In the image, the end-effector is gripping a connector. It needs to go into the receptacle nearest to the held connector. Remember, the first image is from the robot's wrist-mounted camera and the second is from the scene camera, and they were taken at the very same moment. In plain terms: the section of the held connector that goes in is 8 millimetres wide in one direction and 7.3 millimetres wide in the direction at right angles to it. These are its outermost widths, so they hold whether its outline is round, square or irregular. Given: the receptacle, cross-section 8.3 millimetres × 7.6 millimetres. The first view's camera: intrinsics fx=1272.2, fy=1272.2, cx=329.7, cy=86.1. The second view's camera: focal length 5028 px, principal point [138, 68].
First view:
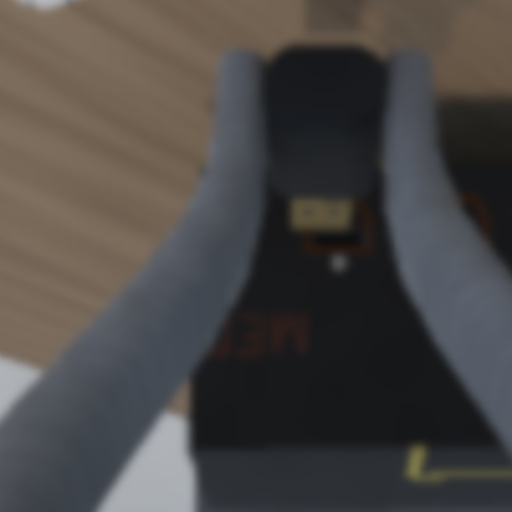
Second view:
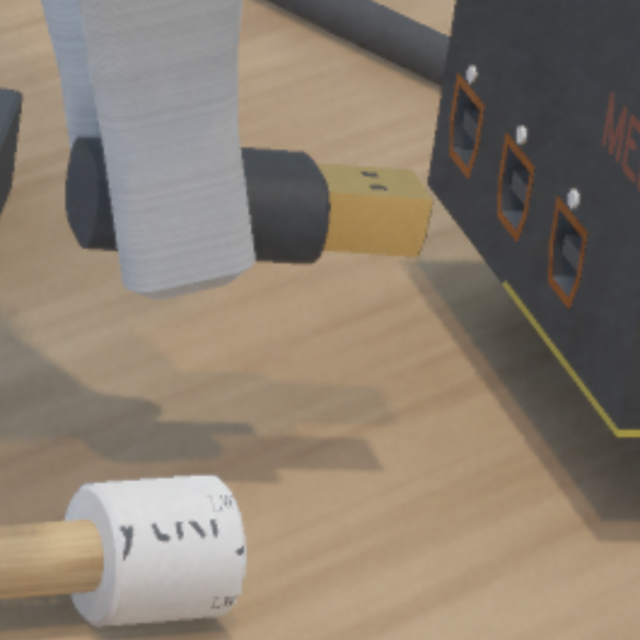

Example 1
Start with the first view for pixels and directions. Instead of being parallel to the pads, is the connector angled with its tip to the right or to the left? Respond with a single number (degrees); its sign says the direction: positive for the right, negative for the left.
-2
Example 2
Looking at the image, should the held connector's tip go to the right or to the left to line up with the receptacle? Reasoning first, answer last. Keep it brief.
Tip at [320, 204], receptacle at [338, 224]
Gap along the axis ≈ 18.6 mm
Pushed straight in, it lands at [321, 255]
Its miss has a component of 17.2 px to the left
Scale that way ≈ 6.32 px/mm
Offset = 17.2 / 6.32 = 2.7 mm
Answer: right
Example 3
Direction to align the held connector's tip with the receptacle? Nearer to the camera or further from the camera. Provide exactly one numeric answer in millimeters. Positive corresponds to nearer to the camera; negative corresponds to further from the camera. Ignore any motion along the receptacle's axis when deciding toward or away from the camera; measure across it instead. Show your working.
The first view: tip at [320, 204], receptacle at [338, 224]
The second view: tip at [418, 216], receptacle at [565, 255]
Let g be the gap along the axis, d the offset away from the first view's camera, and s the offset to the right in the first view
s ≈ -2.7 mm
In the first view it looks 2.8 mm out along the axis: 0.42 g + 0.91 d + 0.01 s = 2.8
In the second view it looks 15.8 mm out along the axis: 0.94 g + 0.14 d + 0.32 s = 15.8
Solving: g = 18.5 mm, d = -5.5 mm
Answer: -5.5
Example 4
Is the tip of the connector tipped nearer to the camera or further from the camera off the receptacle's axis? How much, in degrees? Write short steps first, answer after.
If it were straight, the connector would be seen about 26° from end-on
It's seen about 24° from end-on
Its back end leans 26 - 24 = 2° nearer to the camera, so its tip points further from the camera
Answer: further, 2°
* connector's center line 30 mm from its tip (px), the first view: [325, 107]
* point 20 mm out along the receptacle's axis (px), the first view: [339, 166]
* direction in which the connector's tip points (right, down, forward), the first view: [-0.03, 0.48, 0.88]
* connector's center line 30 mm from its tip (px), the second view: [149, 196]
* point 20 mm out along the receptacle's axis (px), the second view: [391, 251]
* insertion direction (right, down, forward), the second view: [0.96, 0.03, 0.26]
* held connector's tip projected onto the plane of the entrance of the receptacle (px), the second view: [581, 219]
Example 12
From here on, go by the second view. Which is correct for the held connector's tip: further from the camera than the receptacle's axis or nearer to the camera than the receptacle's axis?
nearer
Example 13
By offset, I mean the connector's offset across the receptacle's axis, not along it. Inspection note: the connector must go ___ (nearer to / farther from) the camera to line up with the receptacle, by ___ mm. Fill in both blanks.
Farther from, 4.6 mm
